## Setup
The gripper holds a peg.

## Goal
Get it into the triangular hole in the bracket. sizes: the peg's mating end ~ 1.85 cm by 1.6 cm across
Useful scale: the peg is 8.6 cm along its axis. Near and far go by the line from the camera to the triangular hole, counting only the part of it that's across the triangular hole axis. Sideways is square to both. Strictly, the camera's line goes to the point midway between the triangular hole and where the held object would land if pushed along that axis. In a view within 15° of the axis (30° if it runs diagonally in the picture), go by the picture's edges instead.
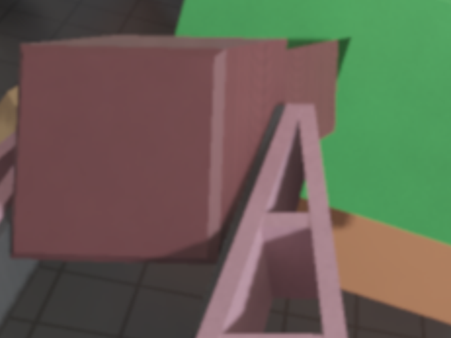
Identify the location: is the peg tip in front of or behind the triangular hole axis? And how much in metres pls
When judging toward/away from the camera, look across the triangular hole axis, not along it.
0.001 m behind
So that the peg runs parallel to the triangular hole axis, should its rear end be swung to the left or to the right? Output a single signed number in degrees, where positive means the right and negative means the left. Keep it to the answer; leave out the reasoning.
10
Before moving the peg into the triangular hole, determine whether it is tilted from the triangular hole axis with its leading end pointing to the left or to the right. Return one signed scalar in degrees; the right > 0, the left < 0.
10
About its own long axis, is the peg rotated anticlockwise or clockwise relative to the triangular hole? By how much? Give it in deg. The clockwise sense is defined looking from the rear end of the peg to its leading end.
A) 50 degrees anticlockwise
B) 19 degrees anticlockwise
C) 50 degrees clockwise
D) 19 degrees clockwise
B
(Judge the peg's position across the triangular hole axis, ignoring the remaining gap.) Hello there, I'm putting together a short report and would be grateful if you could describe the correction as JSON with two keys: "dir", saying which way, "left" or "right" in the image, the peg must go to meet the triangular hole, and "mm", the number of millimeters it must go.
{"dir": "left", "mm": 1}
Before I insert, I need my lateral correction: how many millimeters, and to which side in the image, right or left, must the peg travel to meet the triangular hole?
1 mm, left
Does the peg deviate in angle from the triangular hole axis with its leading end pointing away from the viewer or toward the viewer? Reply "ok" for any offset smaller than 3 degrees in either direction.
away
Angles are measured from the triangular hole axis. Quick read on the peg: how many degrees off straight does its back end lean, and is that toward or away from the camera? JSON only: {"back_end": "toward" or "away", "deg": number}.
{"back_end": "toward", "deg": 15}
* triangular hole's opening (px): (310, 71)
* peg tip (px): (310, 84)
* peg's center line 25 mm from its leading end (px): (273, 97)
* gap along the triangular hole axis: 0.004 m
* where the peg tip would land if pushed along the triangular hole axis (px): (314, 76)
